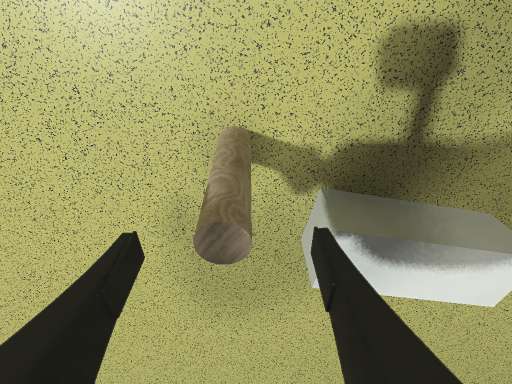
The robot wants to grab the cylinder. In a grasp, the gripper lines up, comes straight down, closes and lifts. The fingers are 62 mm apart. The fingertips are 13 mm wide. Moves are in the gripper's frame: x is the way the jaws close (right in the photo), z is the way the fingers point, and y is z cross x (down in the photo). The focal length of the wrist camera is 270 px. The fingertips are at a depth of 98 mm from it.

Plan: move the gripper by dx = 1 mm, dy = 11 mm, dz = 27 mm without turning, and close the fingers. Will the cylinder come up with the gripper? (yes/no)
yes
